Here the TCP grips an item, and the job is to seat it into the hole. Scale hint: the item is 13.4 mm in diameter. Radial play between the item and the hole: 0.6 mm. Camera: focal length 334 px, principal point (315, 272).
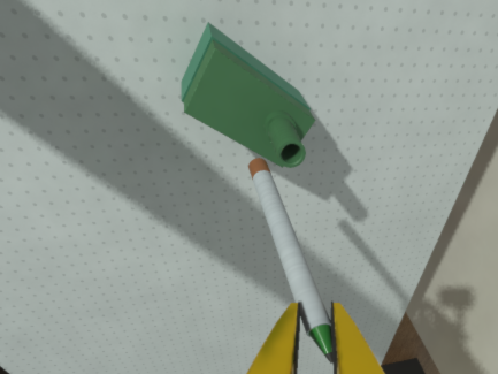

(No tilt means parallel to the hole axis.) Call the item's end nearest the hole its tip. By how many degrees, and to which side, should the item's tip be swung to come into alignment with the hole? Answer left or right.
2 degrees, right
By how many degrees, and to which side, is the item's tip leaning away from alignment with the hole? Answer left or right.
2 degrees, left
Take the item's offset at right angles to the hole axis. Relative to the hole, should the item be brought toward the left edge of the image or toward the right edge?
It should be brought toward the right edge.
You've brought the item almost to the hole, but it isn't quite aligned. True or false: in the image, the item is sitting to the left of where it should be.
True
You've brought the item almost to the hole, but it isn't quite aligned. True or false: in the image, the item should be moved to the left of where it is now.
False
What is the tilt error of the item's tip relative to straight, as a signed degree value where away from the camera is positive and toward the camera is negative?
-9°
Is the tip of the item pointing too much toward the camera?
Yes
